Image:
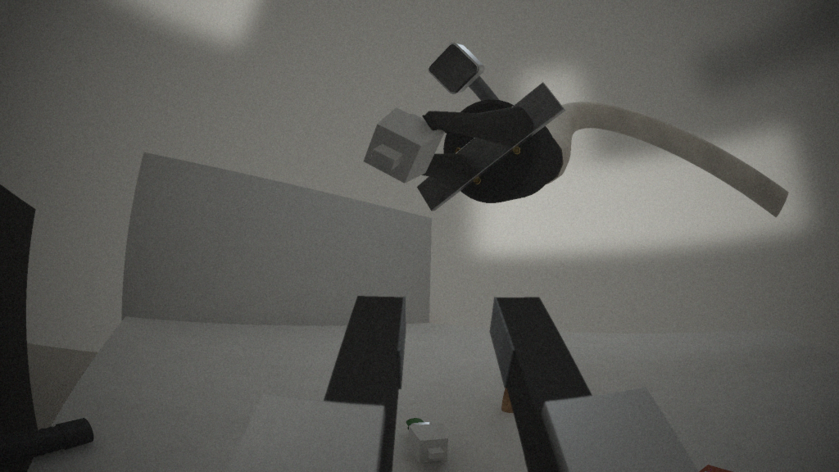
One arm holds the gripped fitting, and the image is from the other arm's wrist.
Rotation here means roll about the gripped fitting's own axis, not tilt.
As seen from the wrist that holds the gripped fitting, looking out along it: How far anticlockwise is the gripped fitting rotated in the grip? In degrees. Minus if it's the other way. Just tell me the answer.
-21
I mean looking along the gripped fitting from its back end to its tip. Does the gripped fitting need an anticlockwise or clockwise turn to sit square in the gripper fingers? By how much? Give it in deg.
Anticlockwise, 21°
